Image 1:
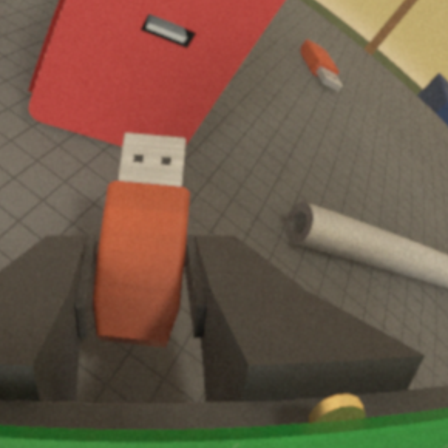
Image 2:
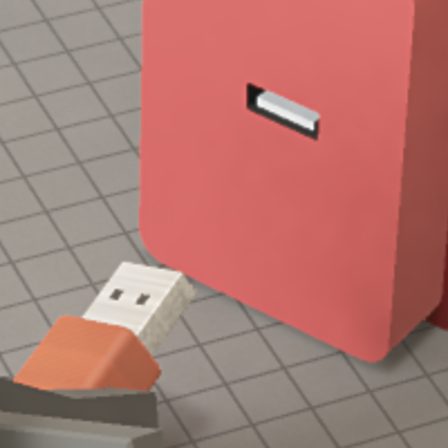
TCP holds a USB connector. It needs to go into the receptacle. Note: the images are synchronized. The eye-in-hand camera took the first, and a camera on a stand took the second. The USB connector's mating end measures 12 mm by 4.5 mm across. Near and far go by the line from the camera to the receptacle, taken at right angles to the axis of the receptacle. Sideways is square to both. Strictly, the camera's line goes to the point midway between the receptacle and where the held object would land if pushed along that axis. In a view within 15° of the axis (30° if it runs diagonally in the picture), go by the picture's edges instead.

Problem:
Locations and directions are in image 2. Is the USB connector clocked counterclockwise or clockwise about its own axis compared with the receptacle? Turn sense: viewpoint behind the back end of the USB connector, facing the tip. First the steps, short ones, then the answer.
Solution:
Across its tip, its midline runs from [152, 265] to [168, 287]
Matched to the receptacle, that would run from [157, 267] to [163, 285]
So it's rolled about 23° counterclockwise
Answer: counterclockwise

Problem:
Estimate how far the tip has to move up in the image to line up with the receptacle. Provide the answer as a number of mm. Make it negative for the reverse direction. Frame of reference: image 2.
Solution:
6.4

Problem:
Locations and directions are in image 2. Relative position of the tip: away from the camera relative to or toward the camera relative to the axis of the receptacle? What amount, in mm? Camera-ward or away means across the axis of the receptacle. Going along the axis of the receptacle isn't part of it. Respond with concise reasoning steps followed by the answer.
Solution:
Image 2: tip at [160, 276], receptacle at [282, 111]
Image 1: tip at [155, 140], receptacle at [168, 31]
Let g be the gap along the axis, d the offset away from image 2's camera, and s the offset downward in image 2
s ≈ 6.4 mm
In image 2 it looks 27.5 mm out along the axis: 0.74 g + 0.67 d - 0.01 s = 27.5
In image 1 it looks -4.8 mm across the axis (right is positive): -0.91 d + 0.41 s = -4.8
Solving: g = 29.9 mm, d = 8.2 mm
Answer: away, 8.2 mm

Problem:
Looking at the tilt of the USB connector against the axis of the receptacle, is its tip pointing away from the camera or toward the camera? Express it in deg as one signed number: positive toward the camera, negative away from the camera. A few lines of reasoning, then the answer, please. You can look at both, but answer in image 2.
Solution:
If it were straight, the USB connector would be seen about 51° from end-on
It's seen about 67° from end-on
Its back end leans 67 - 51 = 16° away from the camera, so its tip points toward the camera
Answer: 16

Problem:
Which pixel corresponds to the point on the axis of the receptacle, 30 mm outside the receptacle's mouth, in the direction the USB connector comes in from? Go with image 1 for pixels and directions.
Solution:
[175, 102]

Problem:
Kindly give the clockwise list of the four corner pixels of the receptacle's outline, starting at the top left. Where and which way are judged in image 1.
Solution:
[148, 13], [197, 32], [187, 49], [139, 30]

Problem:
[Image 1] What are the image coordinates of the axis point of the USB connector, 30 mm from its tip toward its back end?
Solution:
[138, 285]

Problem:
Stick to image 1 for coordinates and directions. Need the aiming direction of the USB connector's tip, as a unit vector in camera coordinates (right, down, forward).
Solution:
[0.11, -0.96, 0.27]

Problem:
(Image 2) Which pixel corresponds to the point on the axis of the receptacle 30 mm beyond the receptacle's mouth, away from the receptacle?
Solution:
[156, 218]

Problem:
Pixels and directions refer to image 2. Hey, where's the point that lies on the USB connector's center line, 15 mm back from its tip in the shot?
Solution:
[100, 359]

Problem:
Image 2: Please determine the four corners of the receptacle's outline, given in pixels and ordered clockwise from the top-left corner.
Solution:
[246, 81], [319, 113], [318, 142], [245, 109]

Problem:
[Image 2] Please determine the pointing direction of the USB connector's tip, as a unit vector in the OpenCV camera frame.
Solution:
[0.54, -0.73, 0.42]

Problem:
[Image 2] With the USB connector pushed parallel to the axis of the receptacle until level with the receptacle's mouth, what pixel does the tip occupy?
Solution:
[282, 170]

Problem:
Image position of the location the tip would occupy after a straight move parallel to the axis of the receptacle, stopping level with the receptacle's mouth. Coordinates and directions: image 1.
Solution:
[152, 65]
